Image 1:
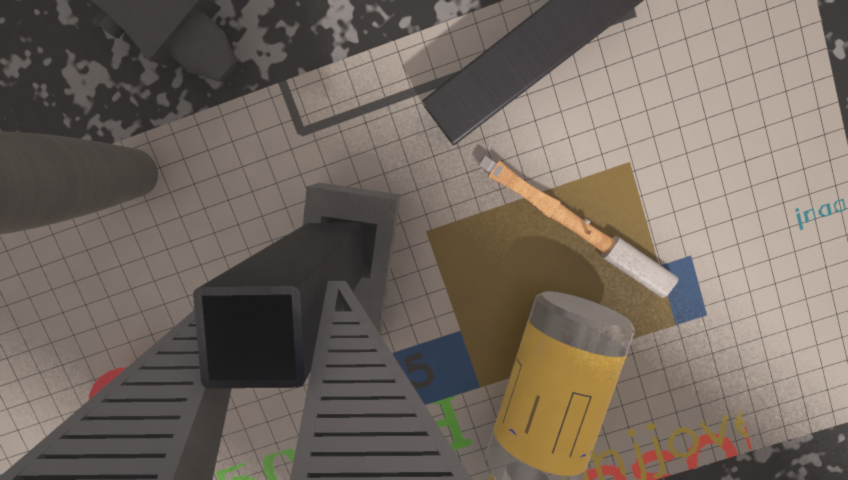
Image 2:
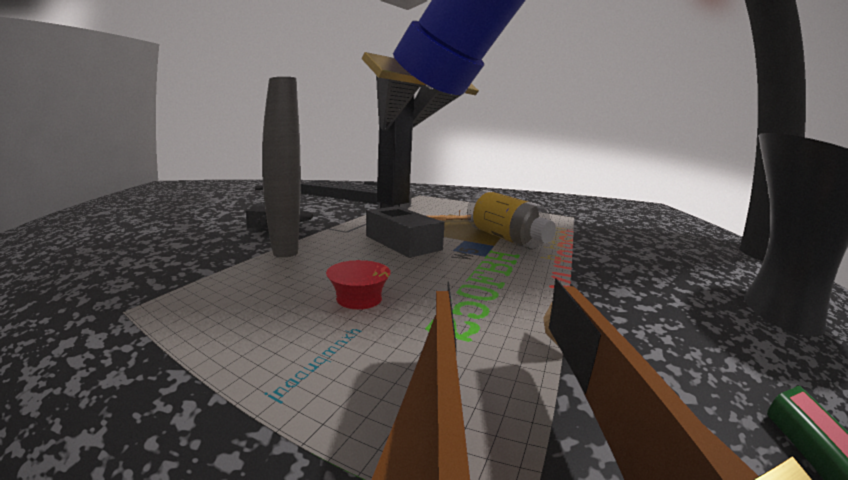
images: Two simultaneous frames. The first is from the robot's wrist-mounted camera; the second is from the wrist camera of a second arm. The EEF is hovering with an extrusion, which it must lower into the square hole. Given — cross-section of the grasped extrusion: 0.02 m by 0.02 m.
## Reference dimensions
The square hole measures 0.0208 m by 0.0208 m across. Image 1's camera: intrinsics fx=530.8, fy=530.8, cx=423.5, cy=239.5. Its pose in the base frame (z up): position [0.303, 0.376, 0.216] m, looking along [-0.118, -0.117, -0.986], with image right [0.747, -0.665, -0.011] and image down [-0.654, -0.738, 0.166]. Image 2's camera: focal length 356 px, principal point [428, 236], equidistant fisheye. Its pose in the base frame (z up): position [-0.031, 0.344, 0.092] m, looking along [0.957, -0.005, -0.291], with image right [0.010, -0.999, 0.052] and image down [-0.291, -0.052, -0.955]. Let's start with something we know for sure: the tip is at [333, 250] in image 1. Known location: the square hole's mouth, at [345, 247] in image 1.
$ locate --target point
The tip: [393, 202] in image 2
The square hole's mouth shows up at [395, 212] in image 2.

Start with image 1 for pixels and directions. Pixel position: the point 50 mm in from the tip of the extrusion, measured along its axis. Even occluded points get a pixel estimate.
[299, 286]

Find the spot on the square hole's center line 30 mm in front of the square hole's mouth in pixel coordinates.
[330, 264]

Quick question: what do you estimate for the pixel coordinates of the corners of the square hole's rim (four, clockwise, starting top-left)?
[321, 215], [377, 224], [370, 278], [314, 270]

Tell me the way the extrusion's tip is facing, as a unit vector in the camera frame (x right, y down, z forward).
[0.01, -0.17, 0.99]

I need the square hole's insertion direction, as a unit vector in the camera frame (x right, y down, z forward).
[0.01, -0.17, 0.99]

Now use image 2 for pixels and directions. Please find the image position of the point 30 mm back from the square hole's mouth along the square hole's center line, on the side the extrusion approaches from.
[396, 176]

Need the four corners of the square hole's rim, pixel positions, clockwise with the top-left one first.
[378, 211], [398, 208], [413, 213], [392, 216]

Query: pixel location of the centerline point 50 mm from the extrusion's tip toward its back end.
[395, 141]

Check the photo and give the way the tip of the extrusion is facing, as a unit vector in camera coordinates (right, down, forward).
[-0.05, 0.96, 0.29]

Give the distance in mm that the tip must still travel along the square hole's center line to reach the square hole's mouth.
9.3 mm

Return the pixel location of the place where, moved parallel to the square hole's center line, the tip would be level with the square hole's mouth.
[392, 213]

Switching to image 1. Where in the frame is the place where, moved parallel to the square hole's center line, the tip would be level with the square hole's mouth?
[338, 246]

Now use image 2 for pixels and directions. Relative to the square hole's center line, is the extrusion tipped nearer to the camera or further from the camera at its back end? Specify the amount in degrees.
0 degrees

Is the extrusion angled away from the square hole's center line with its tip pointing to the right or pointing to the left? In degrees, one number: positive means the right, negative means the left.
0

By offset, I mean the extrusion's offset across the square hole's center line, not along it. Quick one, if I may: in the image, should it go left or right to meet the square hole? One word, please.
right

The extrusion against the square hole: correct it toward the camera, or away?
away

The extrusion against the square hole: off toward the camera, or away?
toward the camera

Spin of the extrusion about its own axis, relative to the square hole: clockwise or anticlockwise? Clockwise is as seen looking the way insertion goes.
Anticlockwise

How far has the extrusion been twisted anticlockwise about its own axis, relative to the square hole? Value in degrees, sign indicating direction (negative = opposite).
+9

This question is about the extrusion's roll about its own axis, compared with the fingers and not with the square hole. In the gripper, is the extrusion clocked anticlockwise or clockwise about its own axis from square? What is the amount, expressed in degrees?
0 degrees
